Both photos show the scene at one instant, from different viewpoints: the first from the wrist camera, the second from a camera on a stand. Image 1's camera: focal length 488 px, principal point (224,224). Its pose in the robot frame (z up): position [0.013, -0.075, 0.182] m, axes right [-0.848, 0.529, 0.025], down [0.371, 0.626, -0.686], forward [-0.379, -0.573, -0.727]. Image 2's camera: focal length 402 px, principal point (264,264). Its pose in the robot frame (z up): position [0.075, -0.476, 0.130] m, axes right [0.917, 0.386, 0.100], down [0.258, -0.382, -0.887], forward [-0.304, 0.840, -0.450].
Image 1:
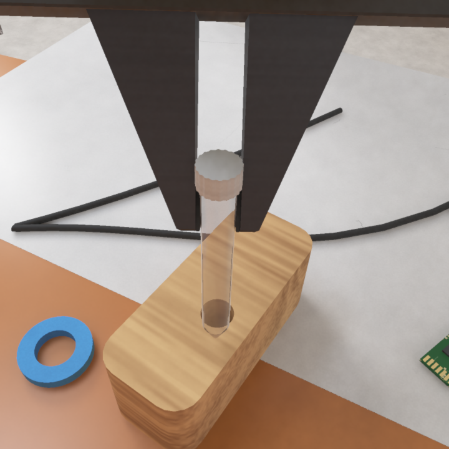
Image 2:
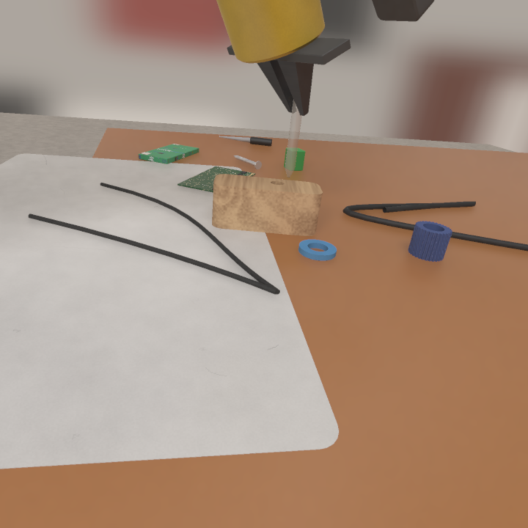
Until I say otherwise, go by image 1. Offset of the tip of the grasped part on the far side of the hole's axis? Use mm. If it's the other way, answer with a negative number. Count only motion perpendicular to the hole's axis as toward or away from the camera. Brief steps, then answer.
Image 1: leading end at (215,335), hole at (217,313)
Image 2: leading end at (288,177), hole at (277,182)
Let g be the gap along the axis, d the offset away from image 1's camera, and s the offset to the right in image 1
s ≈ -0.4 mm
In image 1 it looks -7.1 mm out along the axis: 0.55 g + 0.84 d = -7.1
In image 2 it looks 6.2 mm out along the axis: 0.96 g - 0.16 d + 0.21 s = 6.2
Solving: g = 4.6 mm, d = -11.5 mm
Final answer: -11.5

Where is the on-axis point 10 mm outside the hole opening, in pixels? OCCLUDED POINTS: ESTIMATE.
(217,296)

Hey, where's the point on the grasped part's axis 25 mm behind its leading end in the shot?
(216,289)

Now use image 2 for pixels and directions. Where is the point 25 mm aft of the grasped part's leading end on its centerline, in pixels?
(292,147)

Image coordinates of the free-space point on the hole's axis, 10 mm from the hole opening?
(278,171)

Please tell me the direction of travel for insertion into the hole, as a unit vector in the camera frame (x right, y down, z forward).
[-0.10, 0.89, 0.45]

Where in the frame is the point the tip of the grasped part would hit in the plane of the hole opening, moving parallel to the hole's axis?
(288,182)

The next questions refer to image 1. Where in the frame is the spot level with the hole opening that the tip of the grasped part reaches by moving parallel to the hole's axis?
(215,342)

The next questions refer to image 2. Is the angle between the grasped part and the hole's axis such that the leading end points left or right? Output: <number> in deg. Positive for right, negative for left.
0

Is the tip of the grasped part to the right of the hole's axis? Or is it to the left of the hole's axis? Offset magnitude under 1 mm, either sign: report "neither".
Right

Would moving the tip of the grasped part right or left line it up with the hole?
Left
